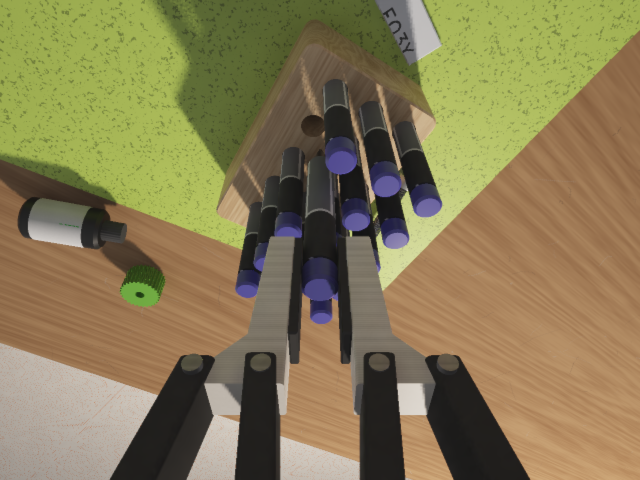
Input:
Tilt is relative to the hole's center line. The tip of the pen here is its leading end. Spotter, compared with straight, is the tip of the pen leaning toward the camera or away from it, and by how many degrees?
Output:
Away from the camera, 4°

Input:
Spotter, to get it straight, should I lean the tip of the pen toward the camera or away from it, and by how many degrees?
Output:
Toward the camera, 4°

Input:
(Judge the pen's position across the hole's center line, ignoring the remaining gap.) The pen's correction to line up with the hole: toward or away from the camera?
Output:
Toward

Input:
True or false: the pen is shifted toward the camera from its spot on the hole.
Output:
False

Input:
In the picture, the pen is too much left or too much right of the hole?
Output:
Too much right
